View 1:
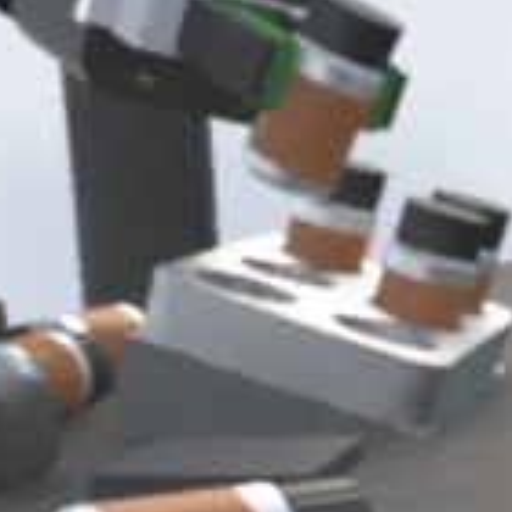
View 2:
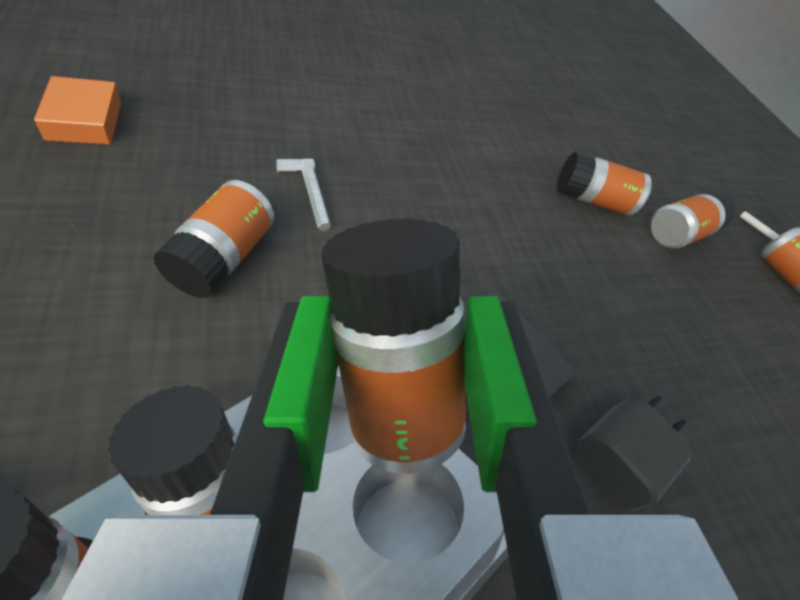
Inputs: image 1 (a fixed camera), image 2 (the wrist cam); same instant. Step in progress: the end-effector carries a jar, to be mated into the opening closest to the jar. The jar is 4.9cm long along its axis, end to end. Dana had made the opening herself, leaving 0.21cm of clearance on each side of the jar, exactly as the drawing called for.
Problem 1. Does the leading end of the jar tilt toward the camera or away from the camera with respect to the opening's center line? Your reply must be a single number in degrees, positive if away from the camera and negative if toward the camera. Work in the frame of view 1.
5
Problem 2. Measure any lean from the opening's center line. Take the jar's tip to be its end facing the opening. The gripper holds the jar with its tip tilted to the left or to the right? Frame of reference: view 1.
The tip is tilted to the left.
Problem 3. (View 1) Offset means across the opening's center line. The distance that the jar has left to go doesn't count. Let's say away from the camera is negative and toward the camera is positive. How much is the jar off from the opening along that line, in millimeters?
+2.2 mm
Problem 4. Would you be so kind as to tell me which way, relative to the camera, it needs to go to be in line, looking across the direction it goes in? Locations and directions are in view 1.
Away from the camera
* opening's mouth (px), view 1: (247, 285)
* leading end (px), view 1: (282, 181)
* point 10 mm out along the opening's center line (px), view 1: (256, 250)
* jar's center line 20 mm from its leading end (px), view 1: (314, 112)
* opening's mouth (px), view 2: (408, 502)
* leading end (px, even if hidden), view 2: (409, 432)
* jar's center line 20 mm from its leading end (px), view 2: (402, 366)
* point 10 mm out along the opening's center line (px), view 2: (408, 484)
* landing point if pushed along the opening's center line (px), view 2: (407, 493)
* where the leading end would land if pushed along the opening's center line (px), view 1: (252, 288)
